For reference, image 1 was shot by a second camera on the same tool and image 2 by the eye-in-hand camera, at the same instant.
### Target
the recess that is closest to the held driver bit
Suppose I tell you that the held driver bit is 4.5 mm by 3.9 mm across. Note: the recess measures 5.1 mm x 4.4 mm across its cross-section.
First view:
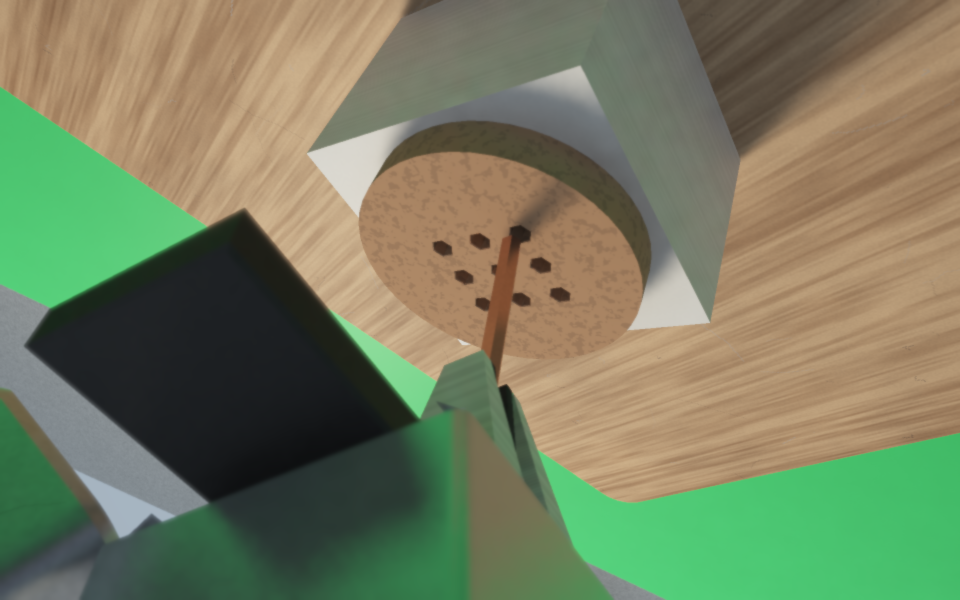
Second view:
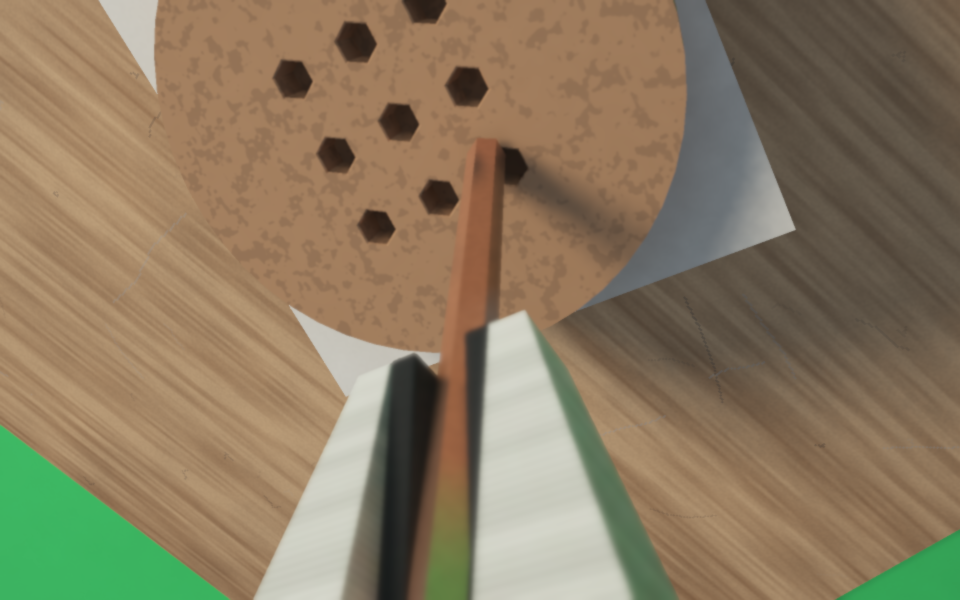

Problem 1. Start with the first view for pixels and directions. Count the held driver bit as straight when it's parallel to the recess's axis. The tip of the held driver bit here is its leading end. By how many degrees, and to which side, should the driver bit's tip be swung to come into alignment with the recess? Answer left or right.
7.6 degrees, right

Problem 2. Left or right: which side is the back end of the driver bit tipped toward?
Right

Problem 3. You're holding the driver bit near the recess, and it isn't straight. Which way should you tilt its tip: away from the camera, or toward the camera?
toward

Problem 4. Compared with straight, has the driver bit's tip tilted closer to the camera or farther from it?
Farther from the camera.

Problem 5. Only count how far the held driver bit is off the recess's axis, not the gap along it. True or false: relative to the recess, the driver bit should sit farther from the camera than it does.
False

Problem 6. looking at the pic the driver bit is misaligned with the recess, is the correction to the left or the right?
to the right

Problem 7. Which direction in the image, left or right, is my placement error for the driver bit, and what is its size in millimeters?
Left, 1.0 mm
